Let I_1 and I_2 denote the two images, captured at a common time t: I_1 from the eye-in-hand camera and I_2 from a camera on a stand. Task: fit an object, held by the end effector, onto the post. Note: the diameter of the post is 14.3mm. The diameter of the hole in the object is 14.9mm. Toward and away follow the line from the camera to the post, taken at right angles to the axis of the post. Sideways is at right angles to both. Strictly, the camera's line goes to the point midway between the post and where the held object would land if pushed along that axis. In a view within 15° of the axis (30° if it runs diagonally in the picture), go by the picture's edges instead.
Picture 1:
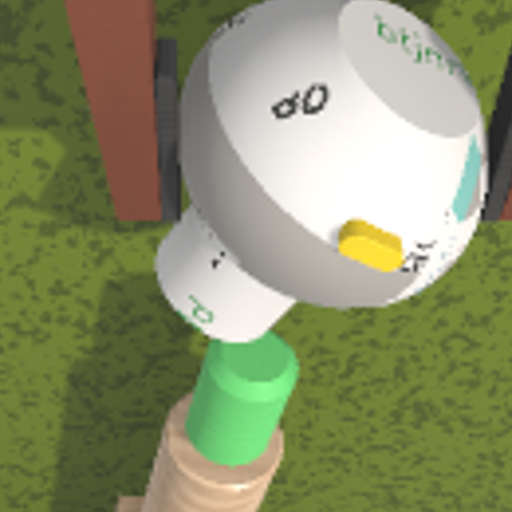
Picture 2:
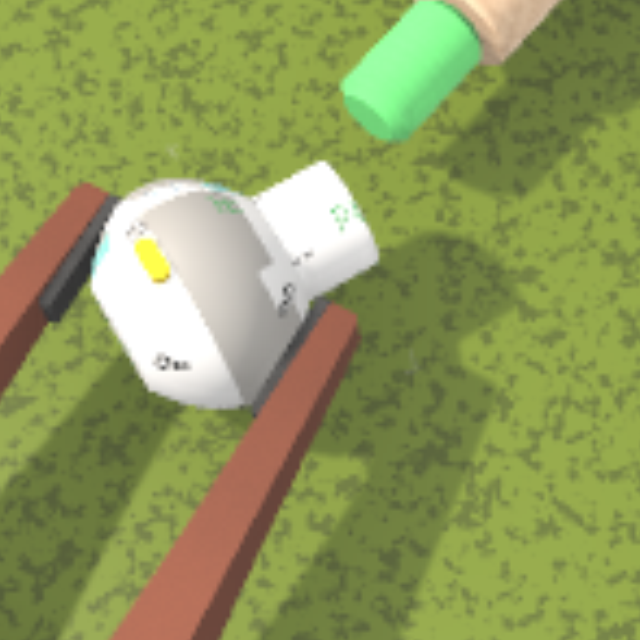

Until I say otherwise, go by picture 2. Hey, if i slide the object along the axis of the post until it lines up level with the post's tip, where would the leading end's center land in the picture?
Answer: (409, 147)
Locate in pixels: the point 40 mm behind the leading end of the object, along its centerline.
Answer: (130, 333)
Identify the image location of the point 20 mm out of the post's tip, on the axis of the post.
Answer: (287, 203)
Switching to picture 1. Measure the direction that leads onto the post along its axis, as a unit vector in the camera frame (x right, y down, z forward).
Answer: [-0.17, 0.49, 0.85]
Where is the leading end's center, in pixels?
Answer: (215, 284)
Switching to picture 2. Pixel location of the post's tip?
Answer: (367, 118)
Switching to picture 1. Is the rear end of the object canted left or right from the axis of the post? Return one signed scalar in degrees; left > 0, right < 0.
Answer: -19
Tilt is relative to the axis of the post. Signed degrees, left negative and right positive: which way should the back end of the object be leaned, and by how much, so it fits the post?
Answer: -19°
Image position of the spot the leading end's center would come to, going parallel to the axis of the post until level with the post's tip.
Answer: (196, 349)
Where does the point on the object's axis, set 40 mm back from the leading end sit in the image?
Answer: (401, 77)
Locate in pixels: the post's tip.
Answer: (255, 354)
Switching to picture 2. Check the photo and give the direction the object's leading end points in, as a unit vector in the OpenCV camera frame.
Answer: [0.84, -0.49, 0.21]
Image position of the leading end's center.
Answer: (350, 211)
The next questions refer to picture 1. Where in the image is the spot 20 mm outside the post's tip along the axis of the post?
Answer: (288, 267)
